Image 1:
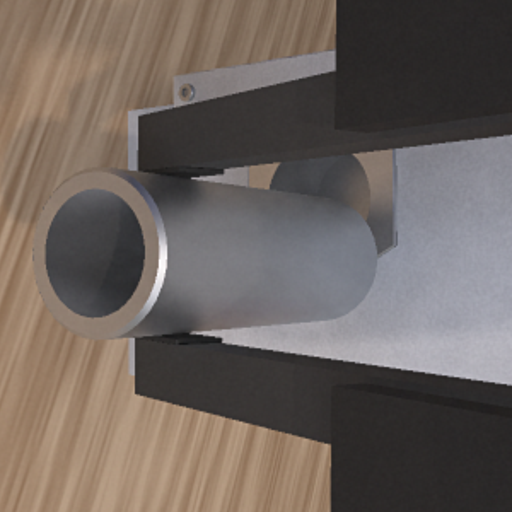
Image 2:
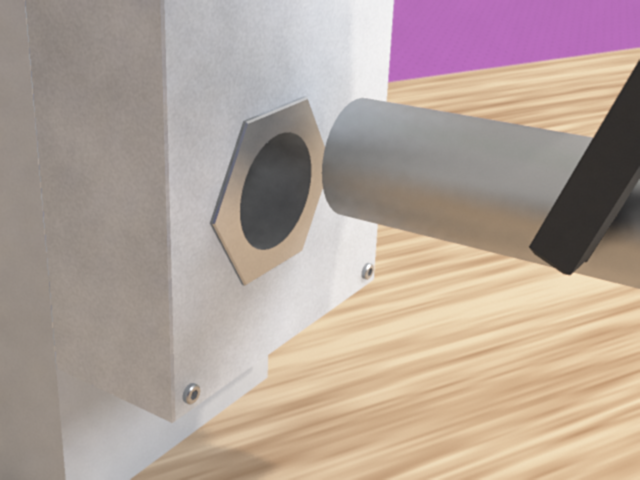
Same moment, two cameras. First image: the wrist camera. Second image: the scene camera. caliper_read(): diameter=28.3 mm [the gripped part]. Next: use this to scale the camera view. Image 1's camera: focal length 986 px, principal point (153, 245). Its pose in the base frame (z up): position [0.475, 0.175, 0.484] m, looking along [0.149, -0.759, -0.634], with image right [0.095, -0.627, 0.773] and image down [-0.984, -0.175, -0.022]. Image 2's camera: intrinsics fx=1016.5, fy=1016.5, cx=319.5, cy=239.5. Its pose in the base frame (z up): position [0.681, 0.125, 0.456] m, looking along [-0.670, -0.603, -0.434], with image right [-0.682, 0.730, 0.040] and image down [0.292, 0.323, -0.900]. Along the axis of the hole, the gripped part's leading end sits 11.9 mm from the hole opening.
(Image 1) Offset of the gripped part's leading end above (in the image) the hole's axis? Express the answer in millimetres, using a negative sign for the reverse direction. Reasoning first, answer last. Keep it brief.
Leading end at (319, 259), hole at (317, 199)
Gap along the axis ≈ 11.9 mm
Pushed straight in, it lands at (344, 259)
Its miss has a component of 58.2 px down in the image
Scale that way ≈ 4.15 px/mm
Offset = 58.2 / 4.15 = 14.0 mm
Final answer: -14.0

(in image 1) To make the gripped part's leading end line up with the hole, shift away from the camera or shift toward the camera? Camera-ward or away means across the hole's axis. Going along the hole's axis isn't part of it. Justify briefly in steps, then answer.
Image 1: leading end at (319, 259), hole at (317, 199)
Image 2: leading end at (355, 157), hole at (277, 191)
Let g be the gap along the axis, d the offset away from image 1's camera, and s the offset downward in image 1
s ≈ 14.0 mm
In image 1 it looks -2.0 mm out along the axis: 0.5 g + 0.86 d - 0.05 s = -2.0
In image 2 it looks 15.2 mm out along the axis: 0.84 g + 0.21 d + 0.49 s = 15.2
Solving: g = 12.1 mm, d = -8.5 mm
Final answer: away

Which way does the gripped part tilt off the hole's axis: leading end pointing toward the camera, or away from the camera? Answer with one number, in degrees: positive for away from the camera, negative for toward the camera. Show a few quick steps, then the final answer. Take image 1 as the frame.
Leading end at (319, 259)
50 mm back along its center line: (199, 256)
If it were straight, that would be at (186, 257)
The difference has a component of 12.4 px toward the camera
At about 4.23 px/mm, that's 12.4 / 4.23 = 2.9 mm
Its tail end leans asin(2.9 / 50) = 3° that way, so its leading end points away from the camera
Final answer: 3
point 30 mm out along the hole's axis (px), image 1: (248, 192)
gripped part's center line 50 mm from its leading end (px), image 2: (555, 199)
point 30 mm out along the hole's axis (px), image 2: (387, 225)
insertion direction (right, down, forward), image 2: [-0.83, -0.27, 0.49]
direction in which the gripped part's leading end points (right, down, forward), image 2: [-0.83, -0.22, 0.52]
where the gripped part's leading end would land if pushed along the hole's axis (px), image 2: (313, 145)

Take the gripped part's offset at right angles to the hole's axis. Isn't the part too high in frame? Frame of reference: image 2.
Yes

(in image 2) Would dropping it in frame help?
Yes

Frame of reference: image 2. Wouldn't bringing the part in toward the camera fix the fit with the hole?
Yes

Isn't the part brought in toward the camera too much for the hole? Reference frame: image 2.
No
